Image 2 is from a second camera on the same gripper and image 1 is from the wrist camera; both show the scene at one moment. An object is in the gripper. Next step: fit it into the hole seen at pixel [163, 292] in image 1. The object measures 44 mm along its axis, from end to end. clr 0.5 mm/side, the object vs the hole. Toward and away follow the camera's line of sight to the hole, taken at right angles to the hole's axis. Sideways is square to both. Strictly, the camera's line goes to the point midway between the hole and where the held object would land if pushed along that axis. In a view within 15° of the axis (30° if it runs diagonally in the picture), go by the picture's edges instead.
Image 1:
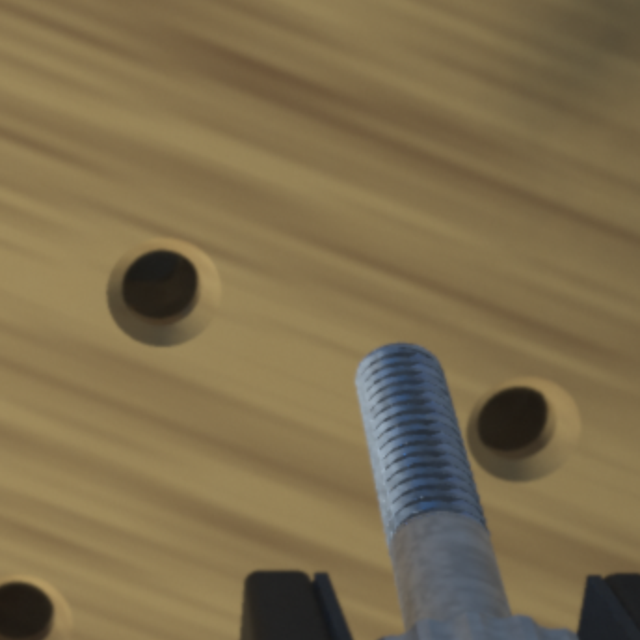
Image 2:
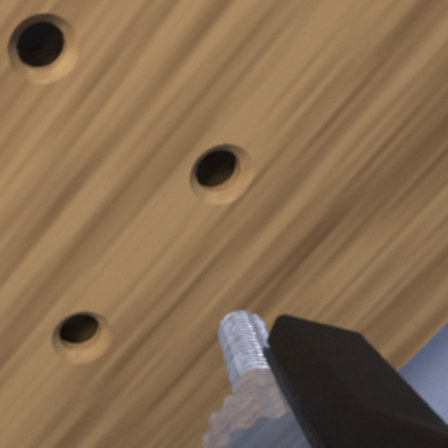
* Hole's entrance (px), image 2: (221, 174)
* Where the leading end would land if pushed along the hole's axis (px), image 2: (191, 257)
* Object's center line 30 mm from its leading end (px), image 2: (272, 425)
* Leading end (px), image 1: (398, 373)
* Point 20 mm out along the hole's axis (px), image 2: (267, 222)

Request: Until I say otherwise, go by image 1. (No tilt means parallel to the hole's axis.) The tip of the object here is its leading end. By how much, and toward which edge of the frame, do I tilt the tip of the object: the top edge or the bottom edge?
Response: 18.6° toward the bottom edge
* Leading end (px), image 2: (241, 331)
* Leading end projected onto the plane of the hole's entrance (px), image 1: (330, 290)

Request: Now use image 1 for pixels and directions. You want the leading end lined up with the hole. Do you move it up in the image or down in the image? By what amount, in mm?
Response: Down, 0.4 mm
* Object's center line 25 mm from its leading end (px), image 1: (448, 584)

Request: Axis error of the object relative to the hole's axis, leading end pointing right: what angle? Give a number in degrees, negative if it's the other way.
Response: 6.2

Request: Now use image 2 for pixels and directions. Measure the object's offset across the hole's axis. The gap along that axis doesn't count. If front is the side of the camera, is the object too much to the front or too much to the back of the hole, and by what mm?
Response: Too much to the back, 11.1 mm.

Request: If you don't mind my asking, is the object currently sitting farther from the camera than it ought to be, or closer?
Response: farther
